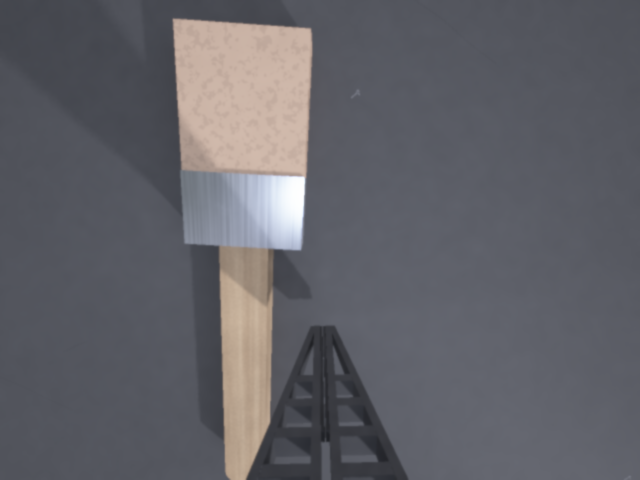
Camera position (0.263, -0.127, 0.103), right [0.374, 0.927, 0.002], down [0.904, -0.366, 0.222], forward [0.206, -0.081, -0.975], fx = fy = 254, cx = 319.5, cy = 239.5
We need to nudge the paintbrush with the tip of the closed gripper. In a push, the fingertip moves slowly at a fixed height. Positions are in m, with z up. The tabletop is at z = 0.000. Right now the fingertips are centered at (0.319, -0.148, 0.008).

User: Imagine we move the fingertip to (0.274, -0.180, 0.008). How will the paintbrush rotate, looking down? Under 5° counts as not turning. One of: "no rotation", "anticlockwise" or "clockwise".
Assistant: clockwise

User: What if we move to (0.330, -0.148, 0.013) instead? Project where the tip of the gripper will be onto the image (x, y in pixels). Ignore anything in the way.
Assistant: (333, 358)

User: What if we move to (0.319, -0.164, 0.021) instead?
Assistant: (283, 364)
